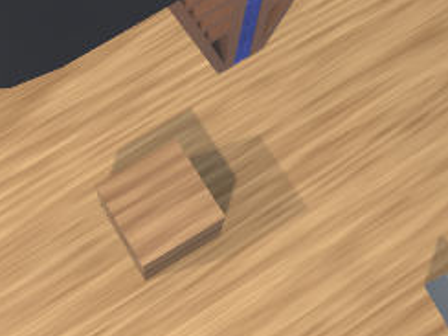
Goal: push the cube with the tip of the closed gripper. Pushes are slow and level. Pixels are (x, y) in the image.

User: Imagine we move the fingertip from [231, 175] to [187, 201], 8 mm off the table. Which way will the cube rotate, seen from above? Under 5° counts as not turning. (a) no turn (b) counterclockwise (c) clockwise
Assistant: a
